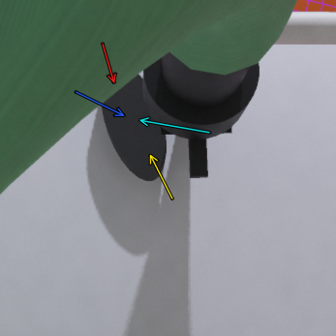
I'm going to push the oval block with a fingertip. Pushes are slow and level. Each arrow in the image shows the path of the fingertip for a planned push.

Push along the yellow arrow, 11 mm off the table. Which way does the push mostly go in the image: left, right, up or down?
up

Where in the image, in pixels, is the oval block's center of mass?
[132, 121]

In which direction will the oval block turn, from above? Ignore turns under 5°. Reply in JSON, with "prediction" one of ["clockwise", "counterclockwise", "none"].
{"prediction": "none"}
